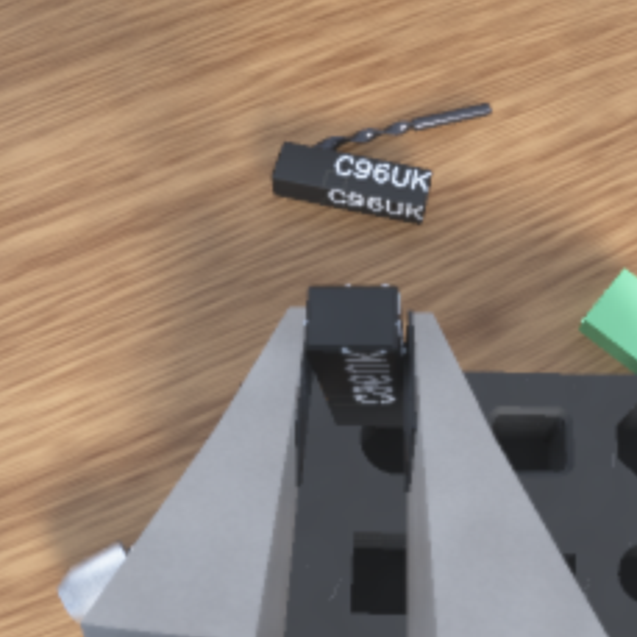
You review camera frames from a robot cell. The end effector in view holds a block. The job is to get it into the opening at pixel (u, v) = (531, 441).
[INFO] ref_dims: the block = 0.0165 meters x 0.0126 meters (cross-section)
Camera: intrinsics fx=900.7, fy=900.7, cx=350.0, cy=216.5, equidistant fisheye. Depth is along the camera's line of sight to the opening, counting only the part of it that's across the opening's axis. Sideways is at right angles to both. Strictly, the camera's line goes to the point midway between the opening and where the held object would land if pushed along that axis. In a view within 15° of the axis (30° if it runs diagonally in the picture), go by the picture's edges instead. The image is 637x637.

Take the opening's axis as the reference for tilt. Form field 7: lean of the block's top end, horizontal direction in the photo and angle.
Left, 4°

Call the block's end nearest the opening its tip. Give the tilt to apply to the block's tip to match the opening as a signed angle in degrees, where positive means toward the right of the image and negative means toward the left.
-4°

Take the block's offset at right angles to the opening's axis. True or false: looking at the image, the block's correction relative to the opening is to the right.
True

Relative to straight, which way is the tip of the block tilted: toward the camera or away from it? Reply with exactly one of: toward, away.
away

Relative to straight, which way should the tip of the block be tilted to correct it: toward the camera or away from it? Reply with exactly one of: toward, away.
toward

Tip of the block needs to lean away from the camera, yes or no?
No
